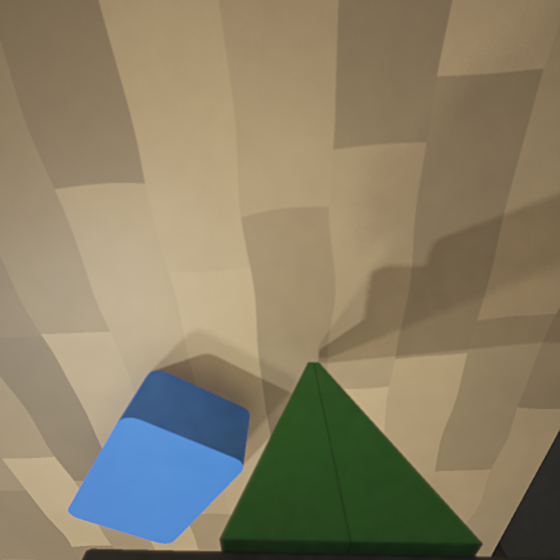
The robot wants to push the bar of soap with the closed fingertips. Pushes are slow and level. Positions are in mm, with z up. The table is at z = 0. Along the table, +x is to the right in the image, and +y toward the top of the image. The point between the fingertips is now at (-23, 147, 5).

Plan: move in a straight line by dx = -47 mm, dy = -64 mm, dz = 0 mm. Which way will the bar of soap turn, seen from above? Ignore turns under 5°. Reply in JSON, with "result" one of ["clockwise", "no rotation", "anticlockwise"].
{"result": "clockwise"}
